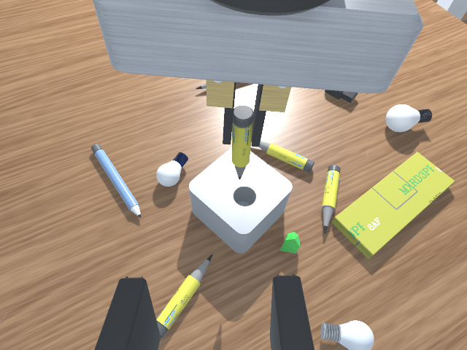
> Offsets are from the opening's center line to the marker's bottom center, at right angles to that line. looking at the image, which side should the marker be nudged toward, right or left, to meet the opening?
right
